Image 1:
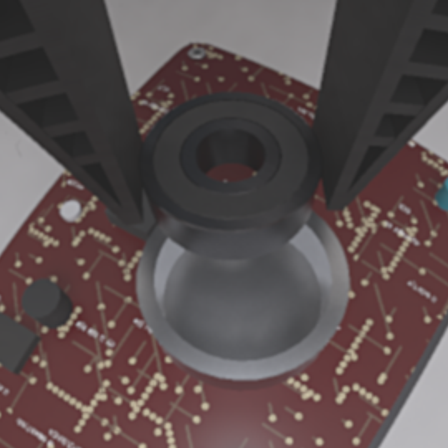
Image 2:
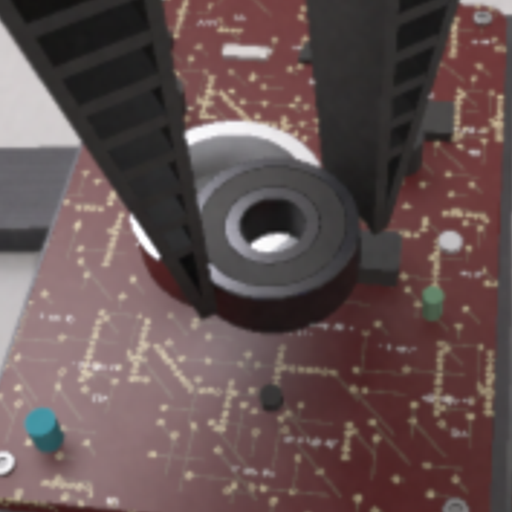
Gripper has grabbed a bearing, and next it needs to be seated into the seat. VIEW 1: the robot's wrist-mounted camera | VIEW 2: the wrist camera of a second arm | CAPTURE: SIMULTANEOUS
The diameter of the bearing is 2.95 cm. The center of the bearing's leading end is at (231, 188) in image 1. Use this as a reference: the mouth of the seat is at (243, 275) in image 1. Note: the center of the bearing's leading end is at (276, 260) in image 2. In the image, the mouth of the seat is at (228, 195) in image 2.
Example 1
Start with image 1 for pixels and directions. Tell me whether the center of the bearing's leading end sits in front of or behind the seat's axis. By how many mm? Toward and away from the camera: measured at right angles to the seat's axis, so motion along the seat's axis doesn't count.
behind, 17.5 mm
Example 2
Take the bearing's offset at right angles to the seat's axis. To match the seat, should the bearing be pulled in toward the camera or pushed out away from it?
Pulled in
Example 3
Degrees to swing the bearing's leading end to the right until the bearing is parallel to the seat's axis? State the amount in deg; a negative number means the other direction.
-0.2
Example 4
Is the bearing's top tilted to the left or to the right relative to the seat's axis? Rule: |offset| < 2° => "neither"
neither
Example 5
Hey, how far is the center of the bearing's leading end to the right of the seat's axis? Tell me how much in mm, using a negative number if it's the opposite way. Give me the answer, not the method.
-2.0
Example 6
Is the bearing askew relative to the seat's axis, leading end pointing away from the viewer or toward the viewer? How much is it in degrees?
0.0°
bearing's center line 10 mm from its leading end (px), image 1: (230, 156)
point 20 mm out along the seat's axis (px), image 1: (244, 220)
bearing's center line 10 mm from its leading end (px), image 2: (272, 226)
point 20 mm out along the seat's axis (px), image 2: (216, 122)
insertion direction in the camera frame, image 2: [0.02, 0.62, 0.78]
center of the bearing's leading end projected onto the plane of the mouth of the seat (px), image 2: (276, 261)
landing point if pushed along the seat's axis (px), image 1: (231, 188)
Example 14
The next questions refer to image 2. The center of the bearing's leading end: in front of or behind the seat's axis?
in front
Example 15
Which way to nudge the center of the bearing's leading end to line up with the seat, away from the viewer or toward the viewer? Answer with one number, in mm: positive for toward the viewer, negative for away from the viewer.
-16.2
